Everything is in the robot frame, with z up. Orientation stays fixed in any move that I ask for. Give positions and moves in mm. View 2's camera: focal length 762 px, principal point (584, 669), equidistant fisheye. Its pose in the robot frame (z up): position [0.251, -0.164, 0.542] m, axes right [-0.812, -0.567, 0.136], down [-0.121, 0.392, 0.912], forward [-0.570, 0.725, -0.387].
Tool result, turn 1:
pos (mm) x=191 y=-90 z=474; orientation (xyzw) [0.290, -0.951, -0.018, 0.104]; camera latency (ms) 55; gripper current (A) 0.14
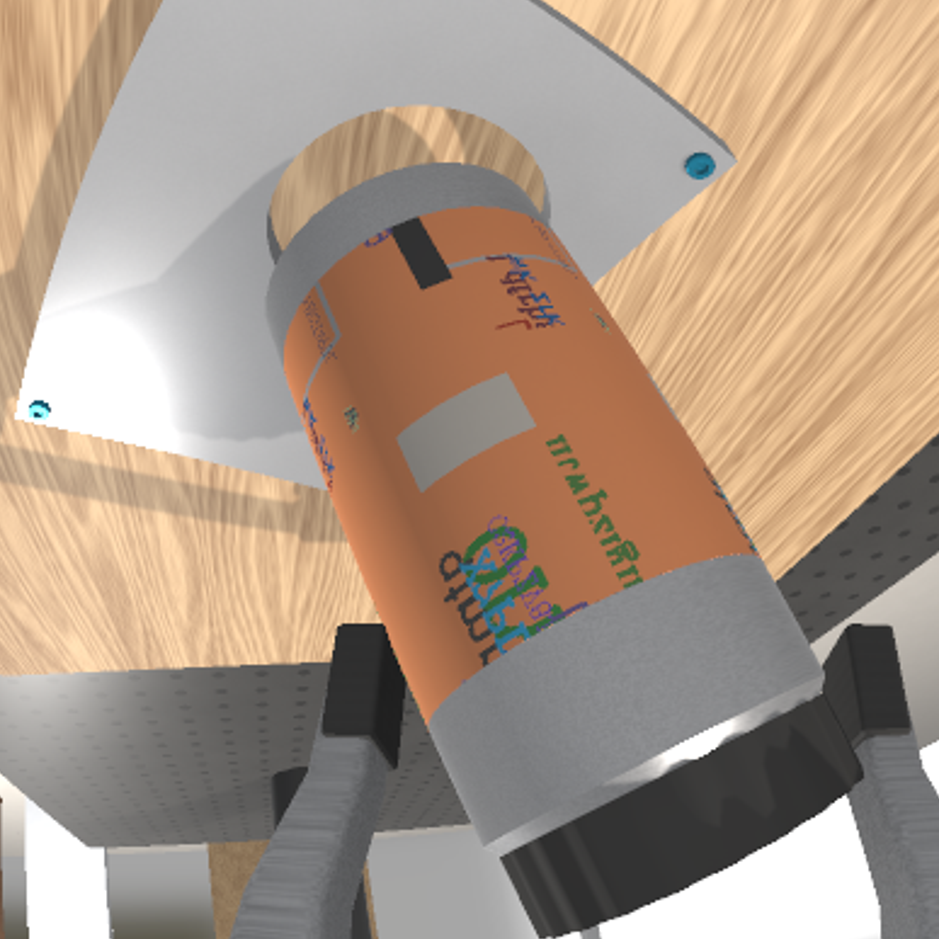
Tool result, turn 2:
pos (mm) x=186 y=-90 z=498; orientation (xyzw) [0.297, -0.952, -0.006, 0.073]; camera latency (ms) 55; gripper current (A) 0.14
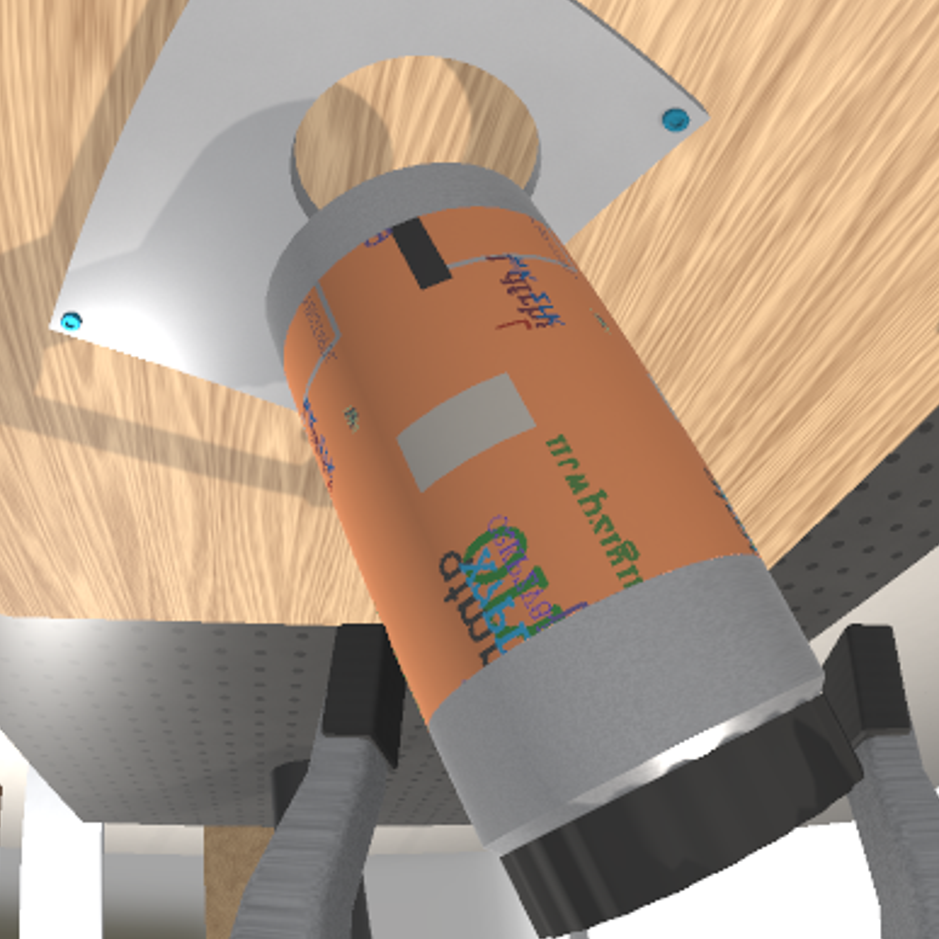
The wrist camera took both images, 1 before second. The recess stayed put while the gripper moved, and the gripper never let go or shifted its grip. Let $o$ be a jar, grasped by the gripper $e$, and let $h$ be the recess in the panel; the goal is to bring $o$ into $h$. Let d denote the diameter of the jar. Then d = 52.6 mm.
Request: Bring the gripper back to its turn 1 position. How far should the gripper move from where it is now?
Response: x=5 y=0 z=-24
